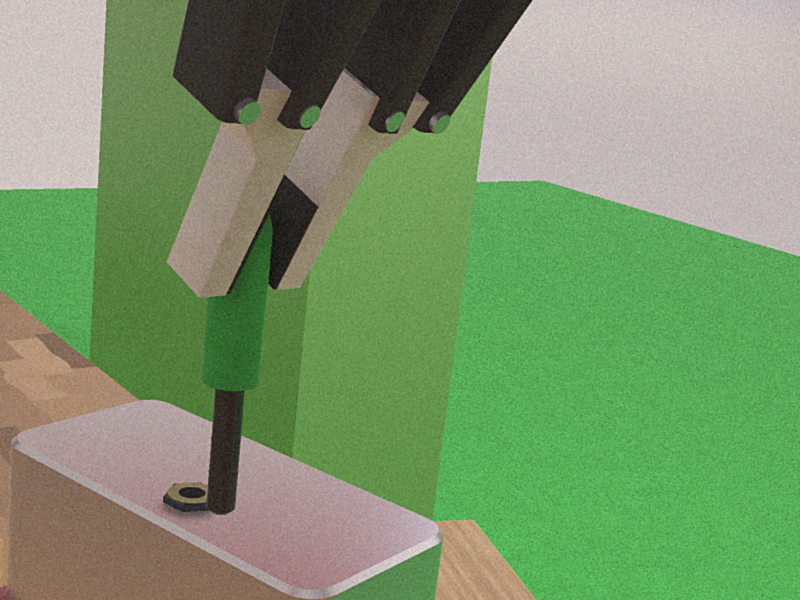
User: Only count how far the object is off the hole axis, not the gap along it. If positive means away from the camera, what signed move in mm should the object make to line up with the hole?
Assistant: +29 mm
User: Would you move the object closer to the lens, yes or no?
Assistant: No
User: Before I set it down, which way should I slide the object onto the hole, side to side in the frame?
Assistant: Left
